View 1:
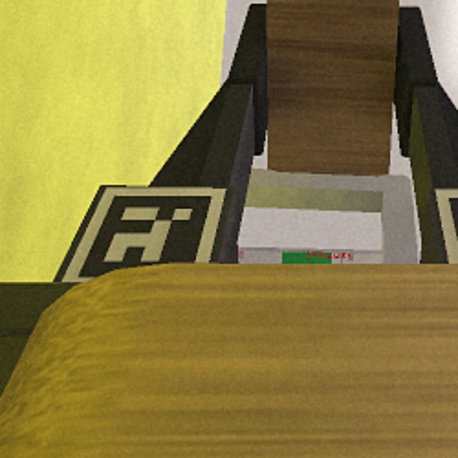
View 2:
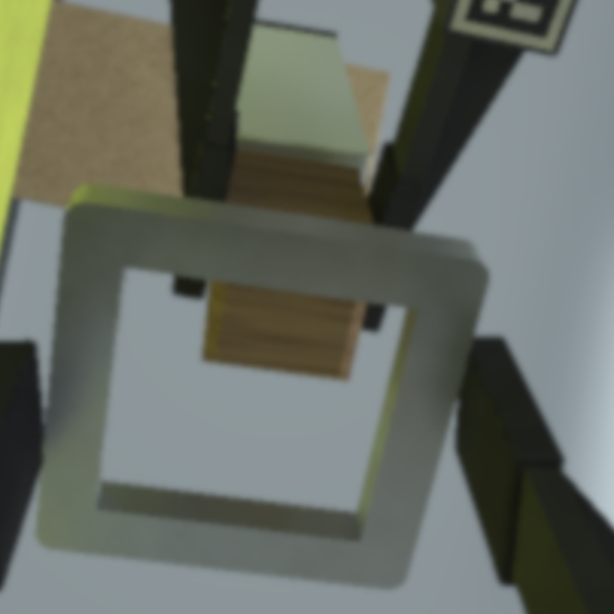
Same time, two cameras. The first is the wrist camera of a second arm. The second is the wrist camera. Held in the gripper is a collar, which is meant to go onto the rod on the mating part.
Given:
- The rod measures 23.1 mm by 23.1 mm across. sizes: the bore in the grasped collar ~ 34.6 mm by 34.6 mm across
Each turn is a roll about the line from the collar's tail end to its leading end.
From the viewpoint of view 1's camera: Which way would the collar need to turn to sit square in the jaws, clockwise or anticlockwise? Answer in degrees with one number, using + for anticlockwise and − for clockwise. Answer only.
-9
